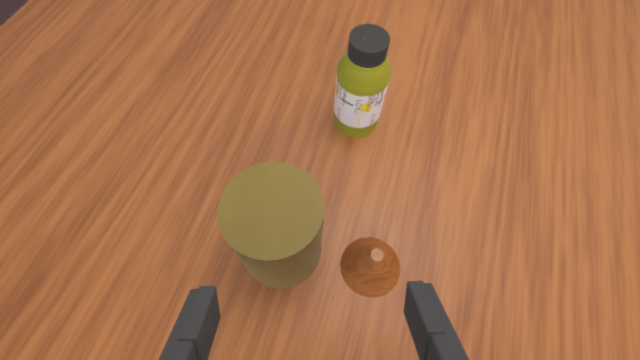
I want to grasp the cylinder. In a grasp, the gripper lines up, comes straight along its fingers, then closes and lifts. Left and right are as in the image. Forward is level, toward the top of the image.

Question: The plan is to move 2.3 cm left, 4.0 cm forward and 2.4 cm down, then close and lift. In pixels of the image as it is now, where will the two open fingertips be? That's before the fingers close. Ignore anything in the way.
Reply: (197, 234) and (347, 231)

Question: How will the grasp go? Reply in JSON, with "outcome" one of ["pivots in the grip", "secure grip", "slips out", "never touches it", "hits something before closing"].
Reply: {"outcome": "secure grip"}
